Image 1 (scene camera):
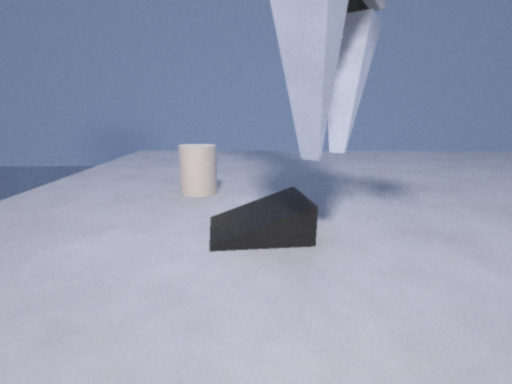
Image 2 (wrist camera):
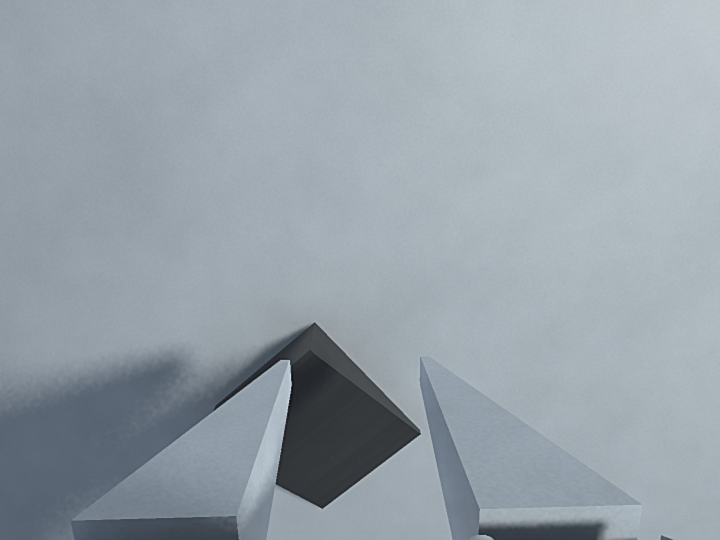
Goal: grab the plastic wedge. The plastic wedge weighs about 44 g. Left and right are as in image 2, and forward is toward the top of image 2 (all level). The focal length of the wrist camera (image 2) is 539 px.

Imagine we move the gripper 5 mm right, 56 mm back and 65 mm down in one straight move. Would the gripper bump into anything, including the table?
Yes.

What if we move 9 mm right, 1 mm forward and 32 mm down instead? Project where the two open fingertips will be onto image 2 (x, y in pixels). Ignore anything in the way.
(328, 326) and (436, 323)

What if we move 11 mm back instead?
(292, 407) and (418, 404)

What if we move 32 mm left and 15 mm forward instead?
(169, 322) and (303, 318)

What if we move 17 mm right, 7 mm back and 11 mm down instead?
(350, 376) and (469, 373)

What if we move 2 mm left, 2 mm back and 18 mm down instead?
(290, 353) and (405, 350)

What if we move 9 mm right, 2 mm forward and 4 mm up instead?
(323, 372) and (456, 368)
